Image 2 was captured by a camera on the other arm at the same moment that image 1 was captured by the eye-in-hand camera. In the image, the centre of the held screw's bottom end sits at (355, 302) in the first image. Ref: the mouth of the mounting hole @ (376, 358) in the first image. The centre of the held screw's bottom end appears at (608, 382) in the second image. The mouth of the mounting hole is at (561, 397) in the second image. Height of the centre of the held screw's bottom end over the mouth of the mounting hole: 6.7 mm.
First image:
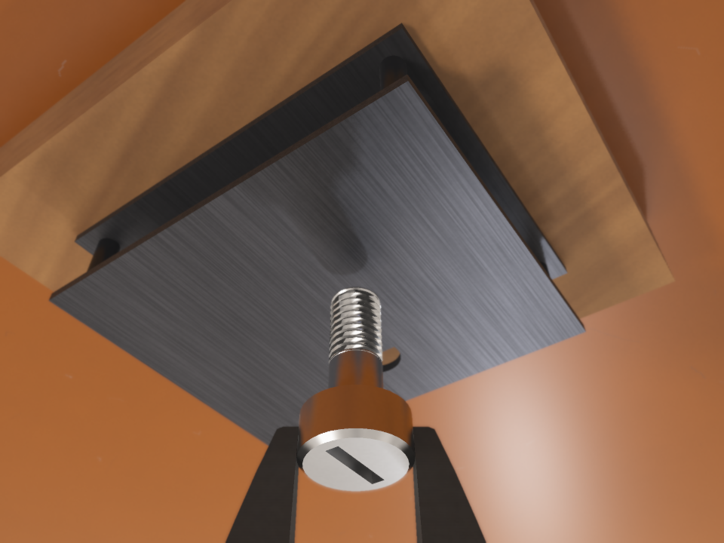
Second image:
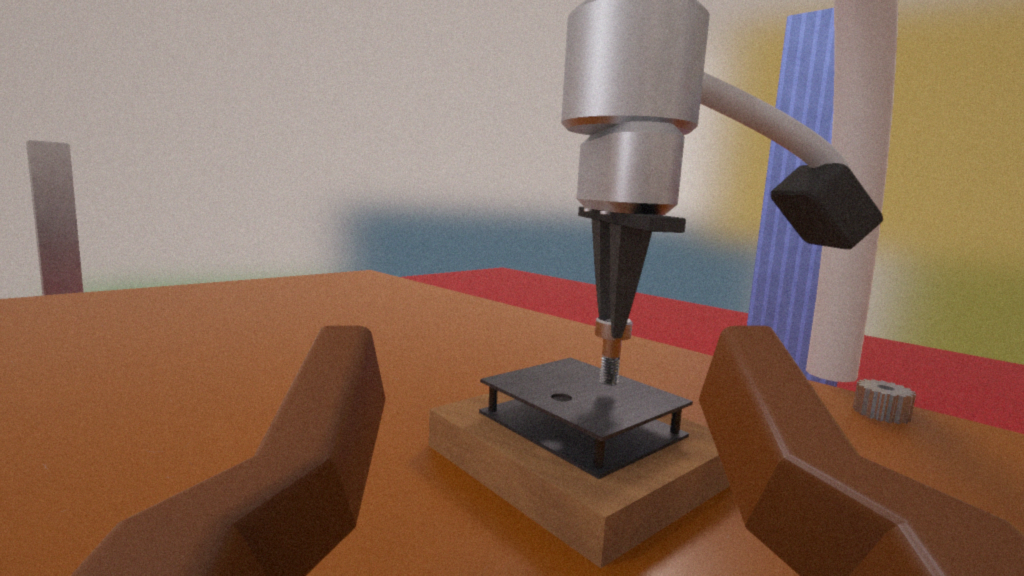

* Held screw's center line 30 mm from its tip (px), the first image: (355, 437)
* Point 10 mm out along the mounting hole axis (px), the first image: (377, 394)
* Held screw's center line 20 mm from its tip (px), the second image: (611, 346)
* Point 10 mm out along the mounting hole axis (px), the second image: (562, 379)
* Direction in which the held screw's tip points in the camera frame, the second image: [-0.05, 0.98, 0.18]
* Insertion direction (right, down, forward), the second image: [-0.05, 0.98, 0.18]
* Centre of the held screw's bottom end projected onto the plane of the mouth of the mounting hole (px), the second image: (607, 394)
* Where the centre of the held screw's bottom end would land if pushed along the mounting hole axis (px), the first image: (355, 278)
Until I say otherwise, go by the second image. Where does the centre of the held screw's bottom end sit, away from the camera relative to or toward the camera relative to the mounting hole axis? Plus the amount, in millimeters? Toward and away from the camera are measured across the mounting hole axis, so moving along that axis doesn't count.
Away, 11.5 mm
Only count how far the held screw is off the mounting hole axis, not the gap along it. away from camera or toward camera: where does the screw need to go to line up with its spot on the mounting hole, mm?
toward camera, 11.5 mm
